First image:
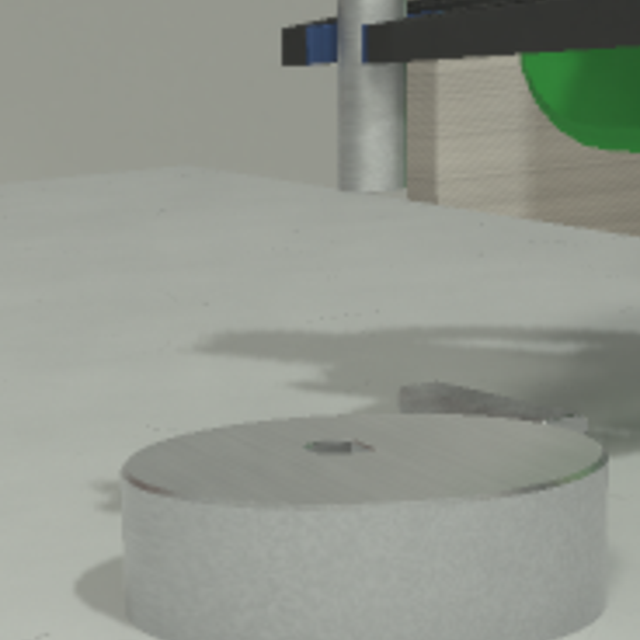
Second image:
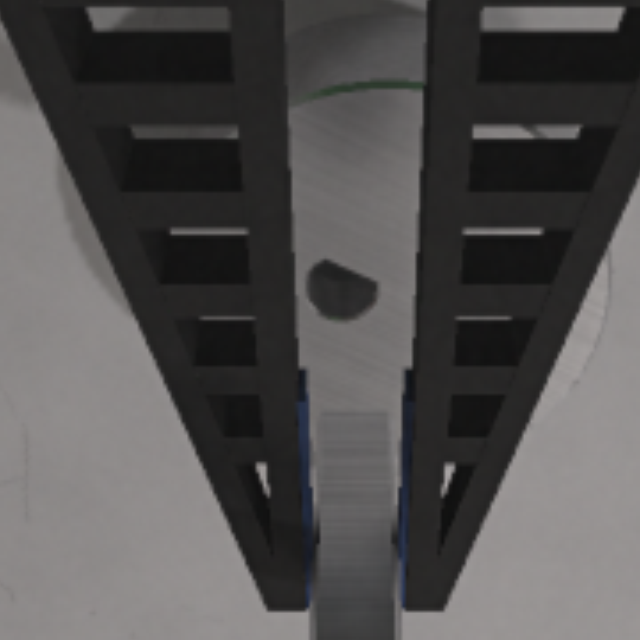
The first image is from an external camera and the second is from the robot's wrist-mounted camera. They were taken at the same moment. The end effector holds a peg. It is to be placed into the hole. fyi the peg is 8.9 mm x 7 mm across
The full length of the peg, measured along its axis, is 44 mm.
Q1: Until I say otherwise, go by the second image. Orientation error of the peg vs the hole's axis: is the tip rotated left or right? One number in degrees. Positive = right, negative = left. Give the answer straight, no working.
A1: 0
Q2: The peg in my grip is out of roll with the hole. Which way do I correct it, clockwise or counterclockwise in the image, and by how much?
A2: Clockwise, by 27°.
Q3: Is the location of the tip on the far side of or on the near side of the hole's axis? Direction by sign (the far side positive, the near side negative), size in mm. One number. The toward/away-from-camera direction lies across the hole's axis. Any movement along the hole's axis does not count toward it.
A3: -4.4
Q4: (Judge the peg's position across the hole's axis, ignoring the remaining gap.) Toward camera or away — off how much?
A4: 4.4 mm toward the camera.
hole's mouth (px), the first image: (341, 446)
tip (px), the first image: (372, 189)
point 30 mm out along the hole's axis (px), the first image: (338, 227)
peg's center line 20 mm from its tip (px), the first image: (372, 37)
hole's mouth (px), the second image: (341, 289)
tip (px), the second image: (355, 426)
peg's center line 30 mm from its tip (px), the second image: (355, 624)
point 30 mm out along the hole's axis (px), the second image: (339, 430)
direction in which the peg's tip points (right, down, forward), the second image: [0.00, -0.74, 0.68]
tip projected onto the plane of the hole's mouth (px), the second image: (355, 260)
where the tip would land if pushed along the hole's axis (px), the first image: (374, 442)
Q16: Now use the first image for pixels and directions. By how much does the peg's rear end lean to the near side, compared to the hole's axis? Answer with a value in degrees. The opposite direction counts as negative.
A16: -1
